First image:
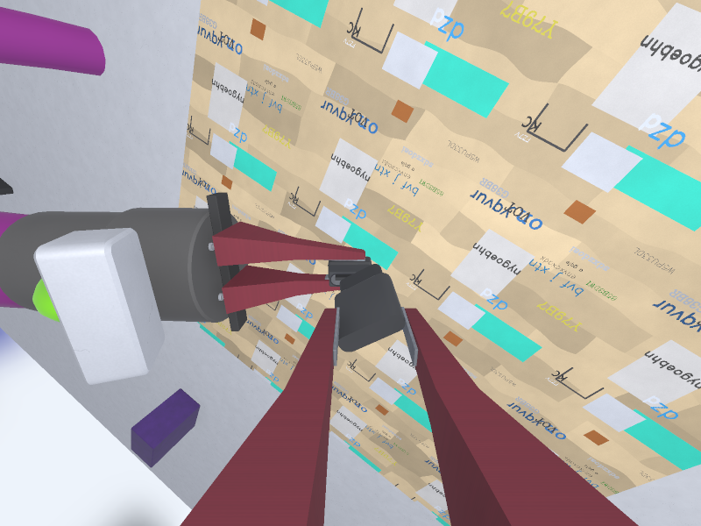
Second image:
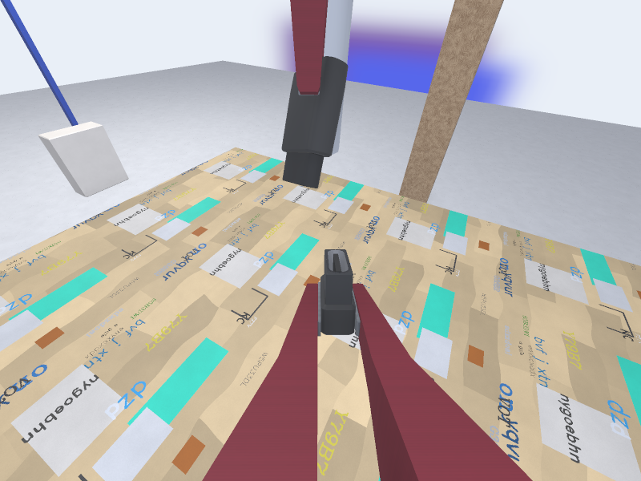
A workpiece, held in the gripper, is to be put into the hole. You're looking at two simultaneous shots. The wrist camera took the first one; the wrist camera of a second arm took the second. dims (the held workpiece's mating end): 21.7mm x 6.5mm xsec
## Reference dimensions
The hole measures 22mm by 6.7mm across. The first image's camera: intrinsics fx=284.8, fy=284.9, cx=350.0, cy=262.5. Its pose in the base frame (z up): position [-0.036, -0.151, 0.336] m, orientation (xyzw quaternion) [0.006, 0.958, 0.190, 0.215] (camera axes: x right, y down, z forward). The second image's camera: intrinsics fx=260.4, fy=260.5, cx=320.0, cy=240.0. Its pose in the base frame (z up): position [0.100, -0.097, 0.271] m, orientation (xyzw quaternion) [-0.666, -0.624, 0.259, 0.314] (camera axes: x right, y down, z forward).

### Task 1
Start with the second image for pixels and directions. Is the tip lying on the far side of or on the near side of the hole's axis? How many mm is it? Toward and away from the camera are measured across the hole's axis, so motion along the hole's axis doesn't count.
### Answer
Far side, 5.2 mm
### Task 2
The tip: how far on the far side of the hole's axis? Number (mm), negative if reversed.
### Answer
5.2
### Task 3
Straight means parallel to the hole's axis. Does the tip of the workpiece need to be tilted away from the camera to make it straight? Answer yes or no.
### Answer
yes
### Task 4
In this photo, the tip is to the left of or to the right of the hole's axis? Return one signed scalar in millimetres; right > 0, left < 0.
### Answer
-14.3
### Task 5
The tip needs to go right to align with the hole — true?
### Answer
Yes
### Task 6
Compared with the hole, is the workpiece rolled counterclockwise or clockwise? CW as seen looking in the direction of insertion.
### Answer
Counterclockwise
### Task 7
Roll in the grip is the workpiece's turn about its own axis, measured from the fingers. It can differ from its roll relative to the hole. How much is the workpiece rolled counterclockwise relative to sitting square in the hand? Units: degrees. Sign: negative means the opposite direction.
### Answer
29
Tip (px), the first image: (360, 276)
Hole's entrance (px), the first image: (349, 279)
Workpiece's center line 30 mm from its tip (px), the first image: (368, 320)
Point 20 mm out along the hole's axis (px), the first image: (349, 295)
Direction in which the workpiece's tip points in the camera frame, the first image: [-0.08, -0.53, 0.84]
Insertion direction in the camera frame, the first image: [0.00, -0.36, 0.93]
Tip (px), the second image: (298, 184)
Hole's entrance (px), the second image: (337, 259)
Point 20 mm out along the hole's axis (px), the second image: (338, 207)
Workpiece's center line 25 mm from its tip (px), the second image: (311, 110)
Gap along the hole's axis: 27.4 mm
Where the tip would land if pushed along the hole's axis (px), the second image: (300, 254)
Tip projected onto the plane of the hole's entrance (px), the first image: (358, 256)
